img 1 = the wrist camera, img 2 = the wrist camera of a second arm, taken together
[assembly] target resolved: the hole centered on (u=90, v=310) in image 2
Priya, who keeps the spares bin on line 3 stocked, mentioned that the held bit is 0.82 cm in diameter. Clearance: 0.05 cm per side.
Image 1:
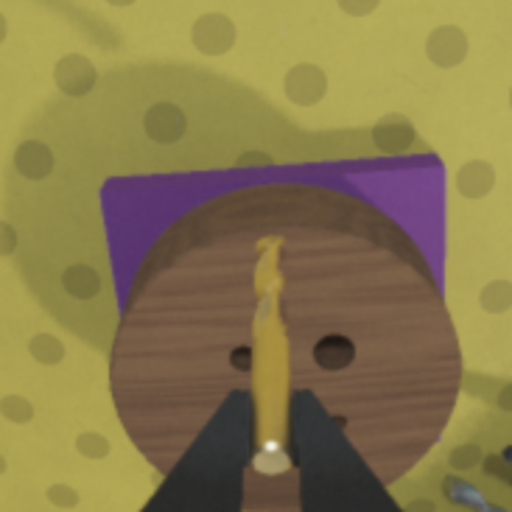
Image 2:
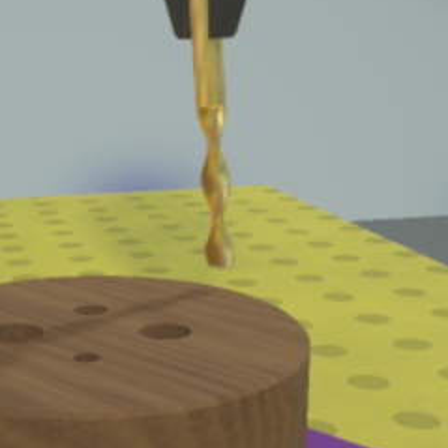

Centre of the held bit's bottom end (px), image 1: (270, 242)
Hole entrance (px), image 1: (244, 359)
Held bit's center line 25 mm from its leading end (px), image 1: (270, 294)
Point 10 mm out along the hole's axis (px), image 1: (243, 377)
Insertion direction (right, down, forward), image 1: [-0.01, -0.29, 0.96]
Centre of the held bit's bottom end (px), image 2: (220, 264)
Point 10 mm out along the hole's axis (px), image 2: (89, 273)
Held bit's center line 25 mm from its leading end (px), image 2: (215, 177)
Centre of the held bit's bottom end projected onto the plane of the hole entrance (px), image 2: (219, 287)
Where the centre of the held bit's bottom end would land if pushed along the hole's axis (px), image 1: (270, 232)

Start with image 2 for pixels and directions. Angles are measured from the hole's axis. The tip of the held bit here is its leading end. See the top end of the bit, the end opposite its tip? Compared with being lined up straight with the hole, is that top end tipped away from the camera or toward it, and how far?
Toward the camera, 4 degrees.

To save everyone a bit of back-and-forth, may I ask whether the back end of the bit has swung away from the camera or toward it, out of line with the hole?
Toward

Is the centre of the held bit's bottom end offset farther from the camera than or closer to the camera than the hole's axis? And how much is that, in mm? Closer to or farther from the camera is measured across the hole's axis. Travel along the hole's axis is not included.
22.5 mm farther

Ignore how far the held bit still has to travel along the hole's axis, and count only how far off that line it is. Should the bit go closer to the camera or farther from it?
Closer
